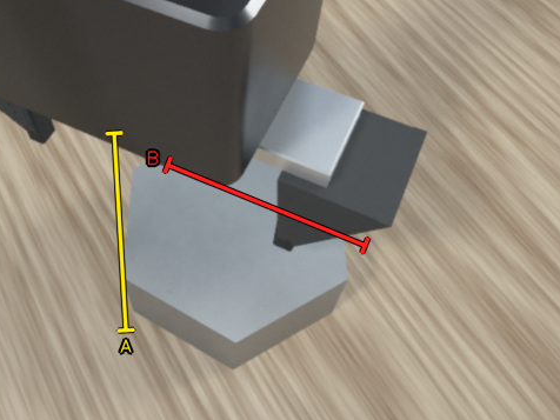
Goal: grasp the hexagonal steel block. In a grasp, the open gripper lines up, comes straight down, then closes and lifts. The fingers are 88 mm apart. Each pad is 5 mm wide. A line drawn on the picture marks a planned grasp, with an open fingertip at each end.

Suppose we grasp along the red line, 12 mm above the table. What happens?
It slips out of the fingers as they lift.
